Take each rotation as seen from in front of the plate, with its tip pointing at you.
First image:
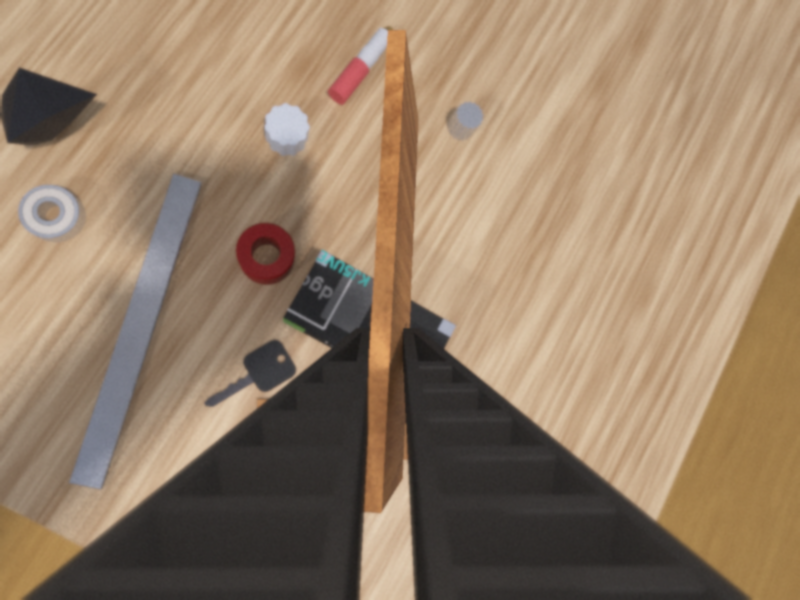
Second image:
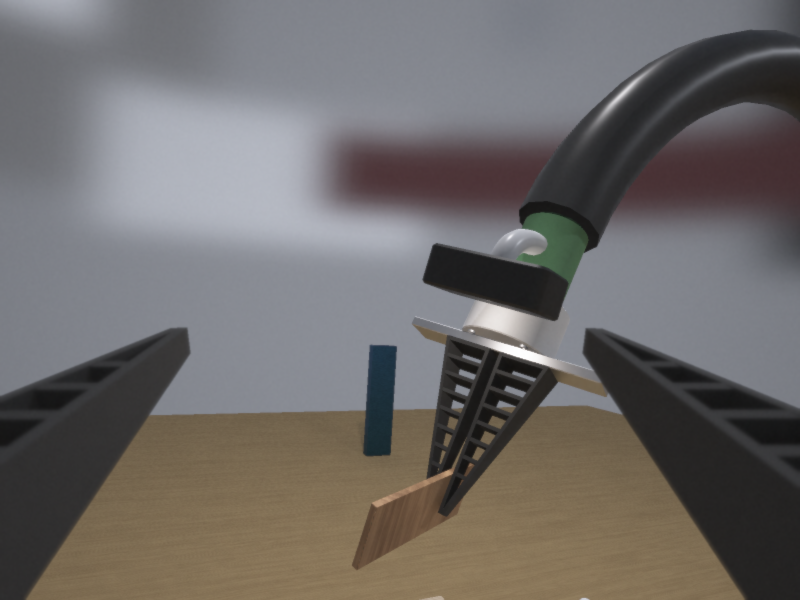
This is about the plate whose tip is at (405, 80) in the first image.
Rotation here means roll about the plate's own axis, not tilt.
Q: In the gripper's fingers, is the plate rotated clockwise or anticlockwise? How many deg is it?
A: 7 deg clockwise
